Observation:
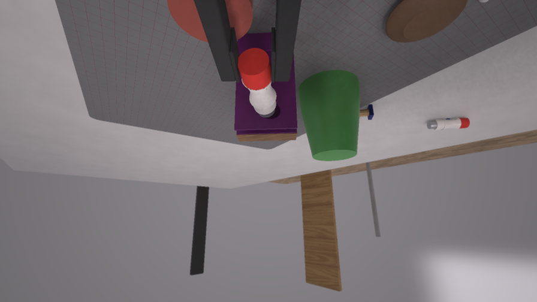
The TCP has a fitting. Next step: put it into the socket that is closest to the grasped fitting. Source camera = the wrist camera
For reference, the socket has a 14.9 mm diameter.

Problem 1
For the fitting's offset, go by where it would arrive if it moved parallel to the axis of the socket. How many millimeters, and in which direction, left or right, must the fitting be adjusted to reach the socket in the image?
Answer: 4 mm, right

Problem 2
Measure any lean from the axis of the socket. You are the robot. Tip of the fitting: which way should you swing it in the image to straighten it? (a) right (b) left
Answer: b

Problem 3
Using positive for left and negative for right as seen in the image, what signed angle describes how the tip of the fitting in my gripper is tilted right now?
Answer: -3°
